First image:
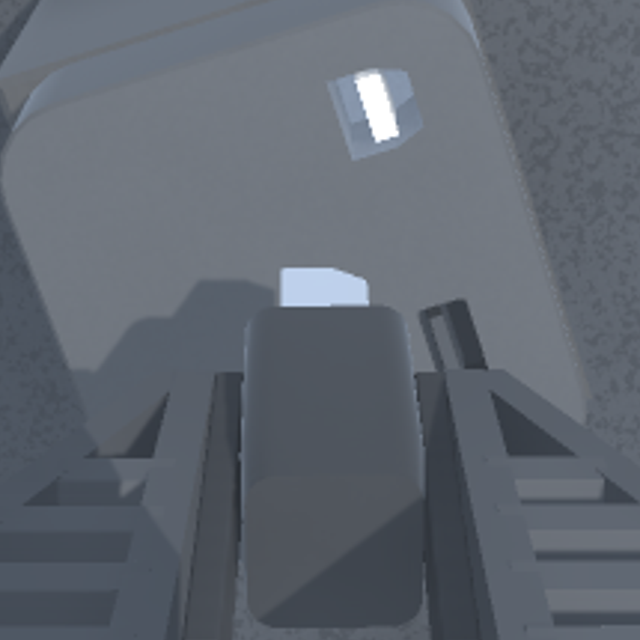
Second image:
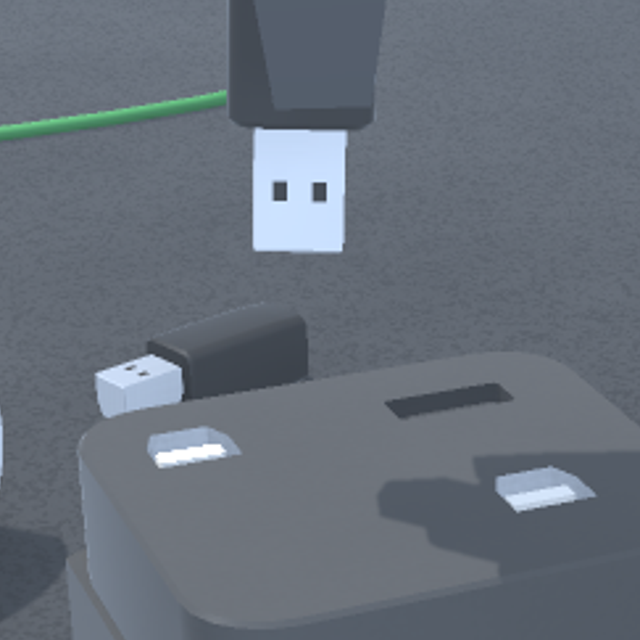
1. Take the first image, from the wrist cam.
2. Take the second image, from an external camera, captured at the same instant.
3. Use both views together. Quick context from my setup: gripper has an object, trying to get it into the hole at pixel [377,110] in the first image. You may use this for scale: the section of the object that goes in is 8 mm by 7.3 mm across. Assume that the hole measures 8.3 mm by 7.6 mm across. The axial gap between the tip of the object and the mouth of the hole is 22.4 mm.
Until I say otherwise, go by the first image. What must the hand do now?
Swing the object's rear end 3.4° towards the camera, pivoting on its tip. Twist it 17.3° counterclockwise, as seen from its rear end. Shift the object 6 mm right and 11 mm towards the camera. Then push it straight in.
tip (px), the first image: [324, 309]
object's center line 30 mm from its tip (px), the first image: [332, 494]
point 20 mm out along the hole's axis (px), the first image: [383, 178]
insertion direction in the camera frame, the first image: [0.02, -0.29, 0.96]
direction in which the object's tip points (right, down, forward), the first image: [0.00, -0.34, 0.94]
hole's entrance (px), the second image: [189, 445]
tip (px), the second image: [296, 239]
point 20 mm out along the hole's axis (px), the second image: [176, 249]
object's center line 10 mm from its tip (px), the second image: [298, 133]
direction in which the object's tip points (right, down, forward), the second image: [-0.07, 0.90, 0.43]
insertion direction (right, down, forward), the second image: [-0.01, 0.89, 0.45]
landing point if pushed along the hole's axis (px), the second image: [306, 462]
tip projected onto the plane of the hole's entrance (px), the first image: [324, 219]

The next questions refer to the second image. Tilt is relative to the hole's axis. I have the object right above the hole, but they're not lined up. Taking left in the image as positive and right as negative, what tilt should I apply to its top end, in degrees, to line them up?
3.4°

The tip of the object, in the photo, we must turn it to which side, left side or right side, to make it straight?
right
